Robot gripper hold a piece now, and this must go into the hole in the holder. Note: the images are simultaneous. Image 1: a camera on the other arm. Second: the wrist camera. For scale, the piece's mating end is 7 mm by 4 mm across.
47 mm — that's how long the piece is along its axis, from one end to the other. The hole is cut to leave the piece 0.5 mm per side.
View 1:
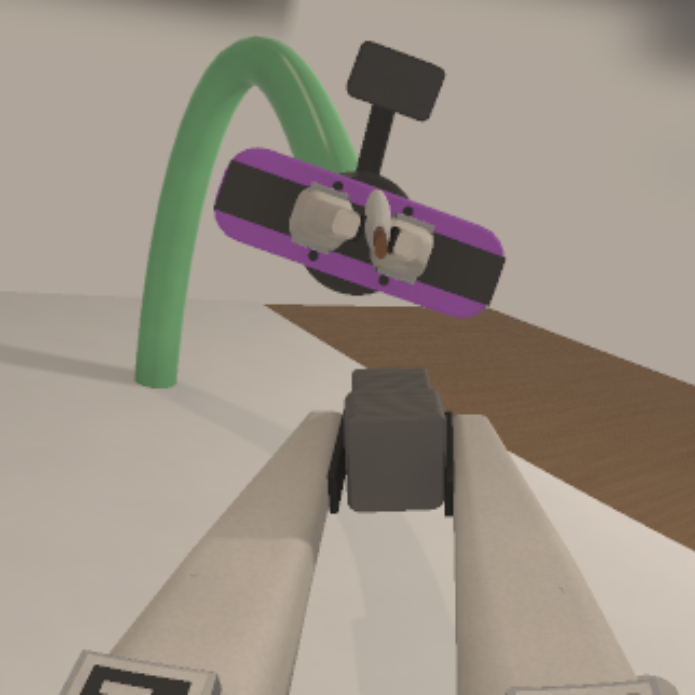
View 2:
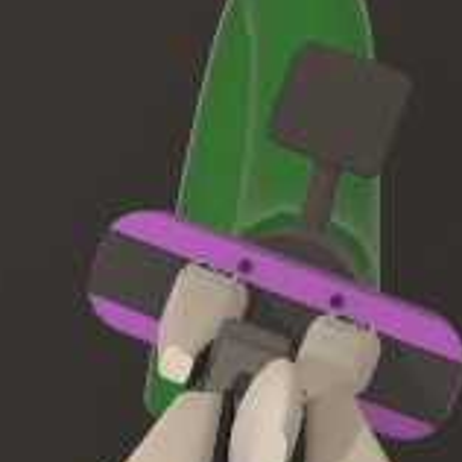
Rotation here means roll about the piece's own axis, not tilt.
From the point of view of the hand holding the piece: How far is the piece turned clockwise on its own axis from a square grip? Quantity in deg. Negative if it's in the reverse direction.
20
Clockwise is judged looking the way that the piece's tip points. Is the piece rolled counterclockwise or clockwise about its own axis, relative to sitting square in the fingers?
clockwise
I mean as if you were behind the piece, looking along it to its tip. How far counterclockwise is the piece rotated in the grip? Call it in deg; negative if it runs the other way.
-20
